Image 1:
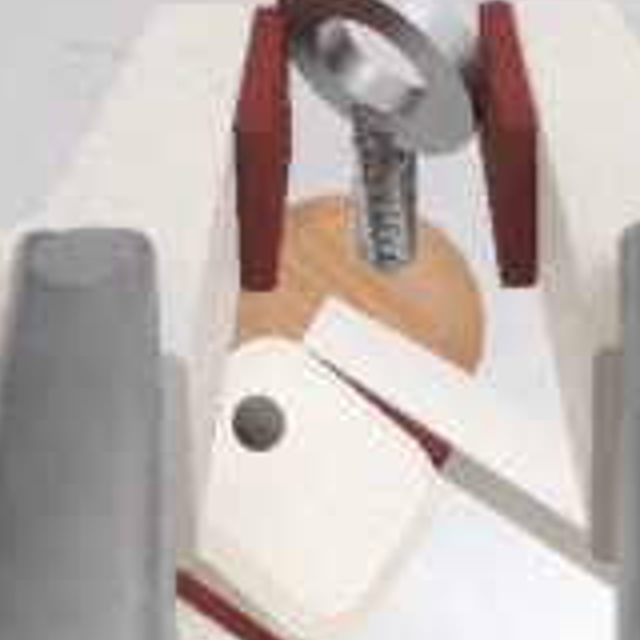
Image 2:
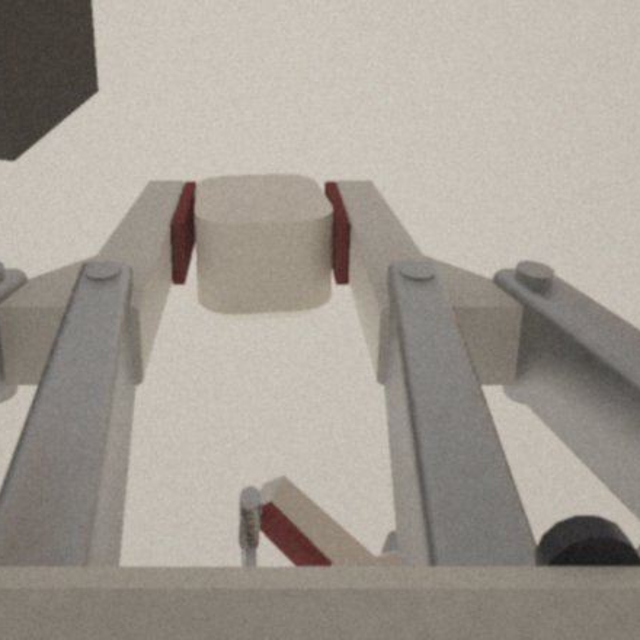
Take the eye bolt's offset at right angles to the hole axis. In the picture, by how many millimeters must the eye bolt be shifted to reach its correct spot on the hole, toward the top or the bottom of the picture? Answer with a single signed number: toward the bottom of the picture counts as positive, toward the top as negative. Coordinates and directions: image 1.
+1.1 mm
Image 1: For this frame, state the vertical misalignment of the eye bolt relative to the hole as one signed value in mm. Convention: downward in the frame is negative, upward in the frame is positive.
+1.1 mm
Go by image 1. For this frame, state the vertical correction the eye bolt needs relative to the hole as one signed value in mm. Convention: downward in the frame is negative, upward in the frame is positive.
-1.1 mm
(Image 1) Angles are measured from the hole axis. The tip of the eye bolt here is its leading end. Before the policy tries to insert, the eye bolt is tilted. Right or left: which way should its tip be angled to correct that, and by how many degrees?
Left, 16 degrees
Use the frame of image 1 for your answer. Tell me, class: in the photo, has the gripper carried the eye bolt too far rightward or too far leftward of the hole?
It has carried it too far leftward.
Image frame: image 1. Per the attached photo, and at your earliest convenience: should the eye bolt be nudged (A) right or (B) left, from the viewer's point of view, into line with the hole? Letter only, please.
A
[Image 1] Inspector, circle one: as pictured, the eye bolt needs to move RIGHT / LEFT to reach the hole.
Right
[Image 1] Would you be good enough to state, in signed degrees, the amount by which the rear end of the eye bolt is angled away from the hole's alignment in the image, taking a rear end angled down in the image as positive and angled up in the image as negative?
-12°
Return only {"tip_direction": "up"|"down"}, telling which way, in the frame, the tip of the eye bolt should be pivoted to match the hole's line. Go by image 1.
{"tip_direction": "up"}
